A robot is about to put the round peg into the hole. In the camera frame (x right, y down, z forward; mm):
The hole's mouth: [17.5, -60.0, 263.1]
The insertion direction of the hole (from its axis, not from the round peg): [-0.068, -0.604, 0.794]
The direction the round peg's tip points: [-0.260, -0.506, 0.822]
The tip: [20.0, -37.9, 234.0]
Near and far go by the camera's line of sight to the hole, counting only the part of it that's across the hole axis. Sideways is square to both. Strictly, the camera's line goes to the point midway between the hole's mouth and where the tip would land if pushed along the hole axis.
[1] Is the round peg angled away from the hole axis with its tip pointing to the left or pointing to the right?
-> left
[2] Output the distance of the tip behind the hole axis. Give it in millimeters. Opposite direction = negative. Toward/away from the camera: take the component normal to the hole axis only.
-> 0.0
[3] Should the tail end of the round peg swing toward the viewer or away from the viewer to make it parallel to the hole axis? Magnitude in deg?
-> away, 2°
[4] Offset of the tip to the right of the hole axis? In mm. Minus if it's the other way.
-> 0.0
